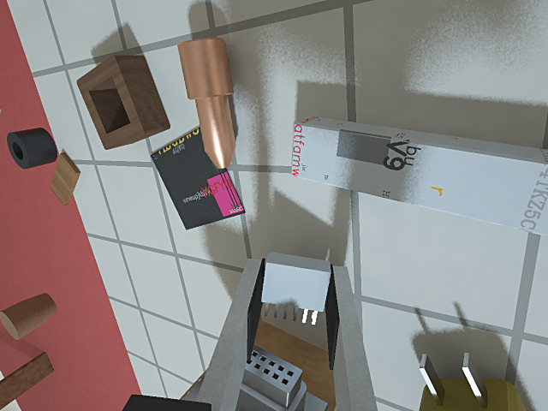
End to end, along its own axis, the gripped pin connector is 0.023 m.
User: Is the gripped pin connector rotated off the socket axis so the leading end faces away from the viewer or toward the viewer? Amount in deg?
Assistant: toward, 7°
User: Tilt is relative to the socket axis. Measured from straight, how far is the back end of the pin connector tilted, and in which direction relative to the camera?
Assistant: 7°, away from the camera
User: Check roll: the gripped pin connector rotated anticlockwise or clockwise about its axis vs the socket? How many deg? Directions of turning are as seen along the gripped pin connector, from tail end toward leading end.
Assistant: anticlockwise, 25°
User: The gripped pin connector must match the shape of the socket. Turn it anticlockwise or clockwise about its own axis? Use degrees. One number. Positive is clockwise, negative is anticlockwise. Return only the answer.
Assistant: +25
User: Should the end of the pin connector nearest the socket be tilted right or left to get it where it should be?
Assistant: right
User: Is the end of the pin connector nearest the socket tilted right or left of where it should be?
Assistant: left
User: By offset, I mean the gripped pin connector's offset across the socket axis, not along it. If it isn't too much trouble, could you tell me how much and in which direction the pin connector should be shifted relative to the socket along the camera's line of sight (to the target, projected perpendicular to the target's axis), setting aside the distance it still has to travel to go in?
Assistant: 16.5 mm toward the camera
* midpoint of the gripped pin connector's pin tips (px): (289, 316)
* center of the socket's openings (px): (264, 364)
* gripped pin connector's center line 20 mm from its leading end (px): (297, 268)
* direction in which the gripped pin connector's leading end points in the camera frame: [-0.12, 0.94, 0.33]
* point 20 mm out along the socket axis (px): (266, 319)
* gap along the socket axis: 6.1 mm
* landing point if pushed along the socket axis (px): (288, 328)
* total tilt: 8°
